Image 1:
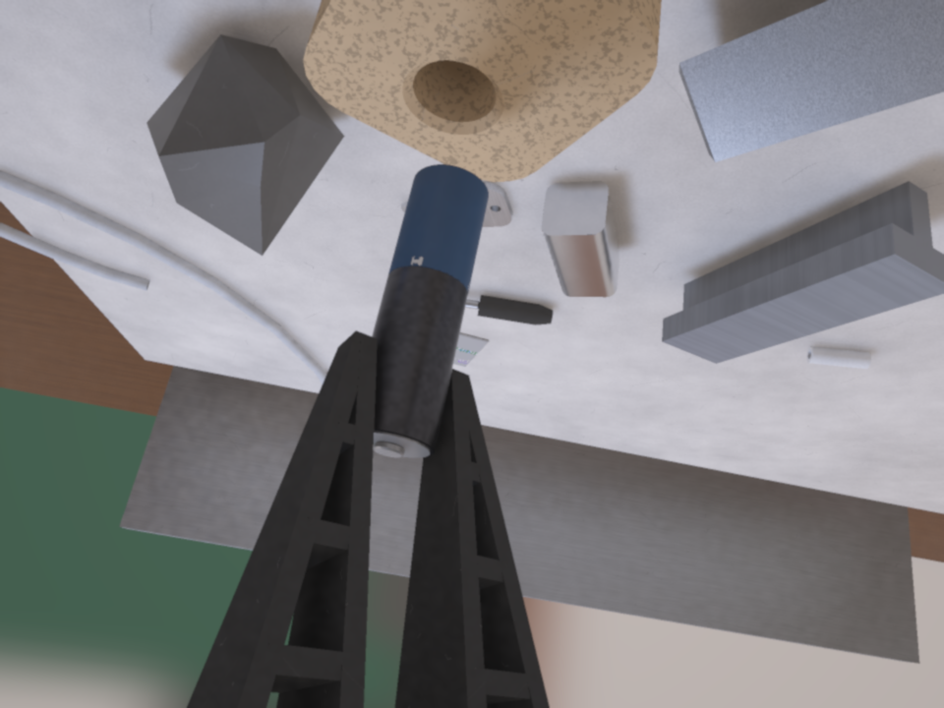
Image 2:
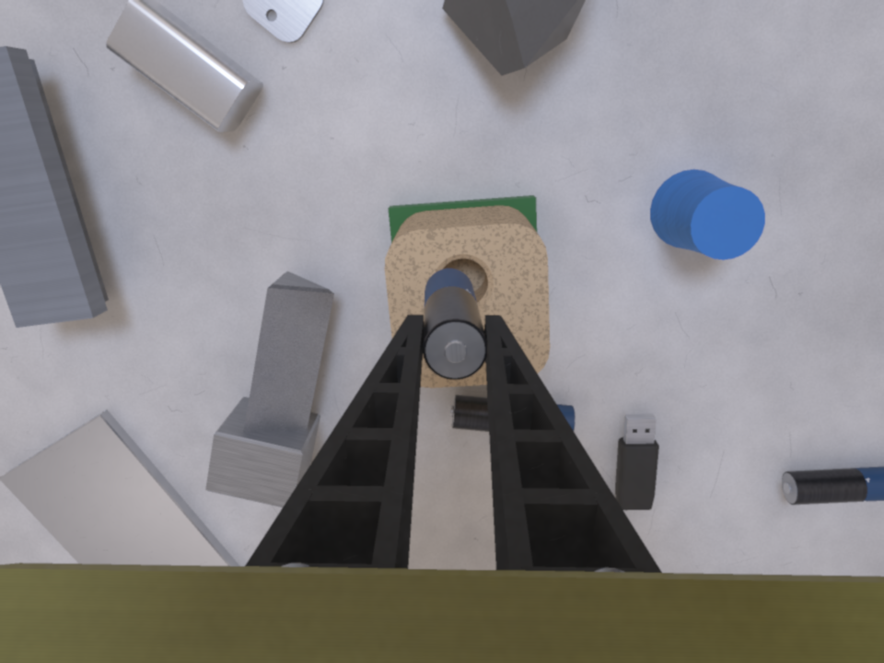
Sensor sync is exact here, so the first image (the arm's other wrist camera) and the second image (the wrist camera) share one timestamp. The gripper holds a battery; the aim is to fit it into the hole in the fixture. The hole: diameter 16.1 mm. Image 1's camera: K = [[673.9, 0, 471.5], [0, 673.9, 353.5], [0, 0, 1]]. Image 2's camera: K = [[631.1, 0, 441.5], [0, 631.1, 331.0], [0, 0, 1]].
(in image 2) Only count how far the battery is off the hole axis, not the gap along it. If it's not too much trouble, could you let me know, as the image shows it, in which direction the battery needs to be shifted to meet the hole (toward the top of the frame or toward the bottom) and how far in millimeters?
Toward the bottom of the frame, 1.9 mm
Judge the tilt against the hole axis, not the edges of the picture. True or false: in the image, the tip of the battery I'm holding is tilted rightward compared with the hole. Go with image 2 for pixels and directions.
False
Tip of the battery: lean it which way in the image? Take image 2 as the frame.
Right
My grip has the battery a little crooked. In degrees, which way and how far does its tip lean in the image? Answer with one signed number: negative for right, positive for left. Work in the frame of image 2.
2°
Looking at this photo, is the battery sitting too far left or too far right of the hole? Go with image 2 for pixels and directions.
It's sitting too far left.
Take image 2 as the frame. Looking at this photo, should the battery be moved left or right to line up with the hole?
It should be moved right.
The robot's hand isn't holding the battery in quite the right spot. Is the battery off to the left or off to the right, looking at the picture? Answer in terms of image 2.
It's off to the left.
